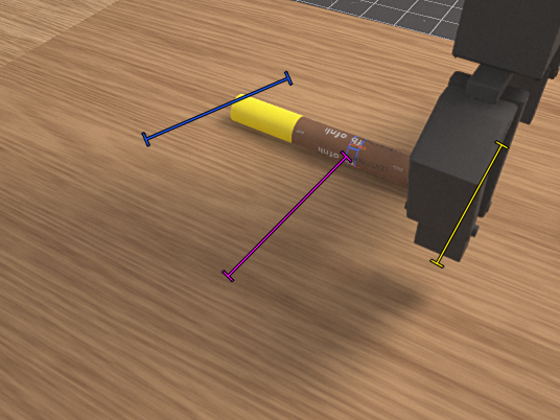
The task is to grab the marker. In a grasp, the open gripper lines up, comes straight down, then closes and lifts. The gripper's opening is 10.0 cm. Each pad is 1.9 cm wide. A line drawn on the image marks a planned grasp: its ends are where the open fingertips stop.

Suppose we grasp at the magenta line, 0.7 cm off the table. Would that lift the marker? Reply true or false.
false
